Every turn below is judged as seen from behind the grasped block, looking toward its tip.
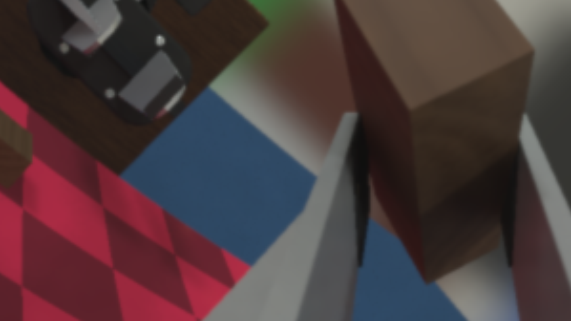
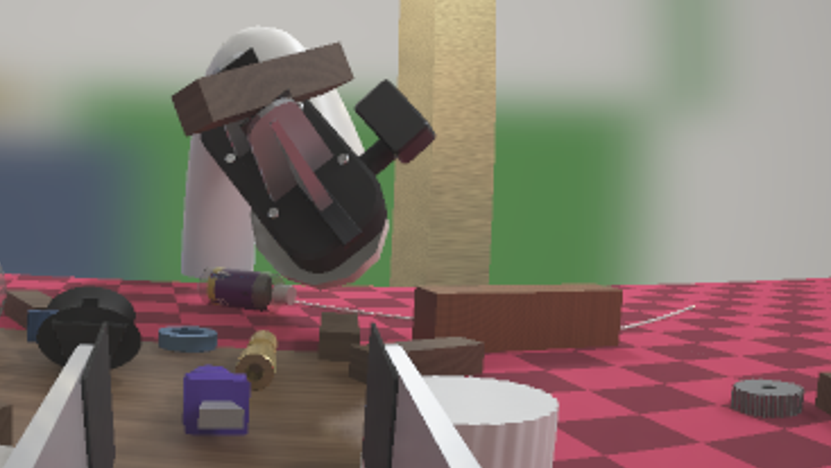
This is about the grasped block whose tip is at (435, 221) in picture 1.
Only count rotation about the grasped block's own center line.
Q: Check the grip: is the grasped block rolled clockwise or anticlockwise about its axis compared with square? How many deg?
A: Anticlockwise, 29 degrees
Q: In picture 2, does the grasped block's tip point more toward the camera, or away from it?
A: Toward
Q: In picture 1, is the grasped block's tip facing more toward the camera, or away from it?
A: Away
